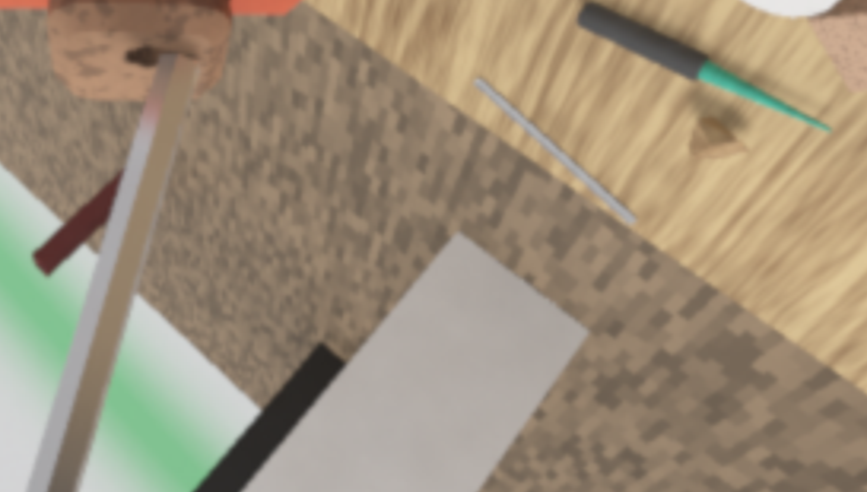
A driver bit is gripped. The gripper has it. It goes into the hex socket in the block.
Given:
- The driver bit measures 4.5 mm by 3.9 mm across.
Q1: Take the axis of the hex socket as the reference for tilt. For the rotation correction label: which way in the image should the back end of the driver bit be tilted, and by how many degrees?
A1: Right, 15°
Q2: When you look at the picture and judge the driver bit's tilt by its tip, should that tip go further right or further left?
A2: The tip should go further left.
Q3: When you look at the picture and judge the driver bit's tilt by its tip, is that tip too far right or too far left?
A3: The tip is too far right.
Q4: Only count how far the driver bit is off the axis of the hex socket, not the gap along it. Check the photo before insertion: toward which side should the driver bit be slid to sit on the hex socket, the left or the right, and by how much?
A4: The left, 3 mm
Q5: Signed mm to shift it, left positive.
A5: 3 mm
